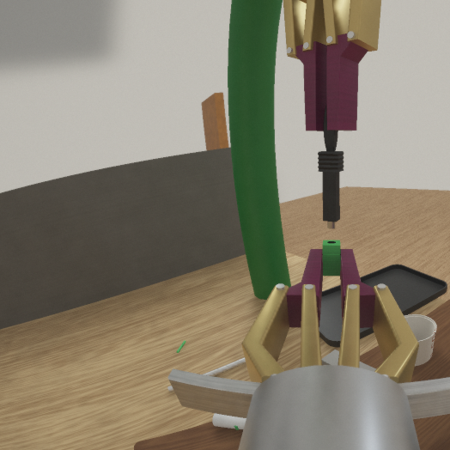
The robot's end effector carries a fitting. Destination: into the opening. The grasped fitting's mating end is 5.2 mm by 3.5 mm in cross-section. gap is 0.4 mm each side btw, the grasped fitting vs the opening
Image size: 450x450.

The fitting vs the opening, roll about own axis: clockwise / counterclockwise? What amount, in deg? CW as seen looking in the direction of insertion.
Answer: Unclear from this view: somewhere between 46.0° clockwise and 15.0° counterclockwise. I'd look again from closer, or from another side.
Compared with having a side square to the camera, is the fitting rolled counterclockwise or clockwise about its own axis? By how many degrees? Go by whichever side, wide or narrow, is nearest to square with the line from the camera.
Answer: Unclear from this view: somewhere between 56.0° clockwise and 5.0° counterclockwise. I'd look again from closer, or from another side.
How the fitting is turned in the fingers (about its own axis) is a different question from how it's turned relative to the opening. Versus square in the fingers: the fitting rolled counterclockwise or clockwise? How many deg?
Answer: Unclear from this view: probably between 9.0° clockwise and 52.0° counterclockwise. A closer look or another angle would help.
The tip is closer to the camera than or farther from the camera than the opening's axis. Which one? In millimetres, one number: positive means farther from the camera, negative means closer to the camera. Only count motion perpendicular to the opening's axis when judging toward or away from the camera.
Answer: -2
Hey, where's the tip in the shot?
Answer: [331, 228]
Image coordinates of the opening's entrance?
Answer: [331, 242]
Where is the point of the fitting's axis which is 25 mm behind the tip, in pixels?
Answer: [331, 191]
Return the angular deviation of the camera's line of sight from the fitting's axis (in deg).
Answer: 73.1
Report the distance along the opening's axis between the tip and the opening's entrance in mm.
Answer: 11 mm
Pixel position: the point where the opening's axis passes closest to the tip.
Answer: [331, 227]
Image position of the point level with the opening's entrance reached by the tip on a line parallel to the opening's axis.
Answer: [331, 243]
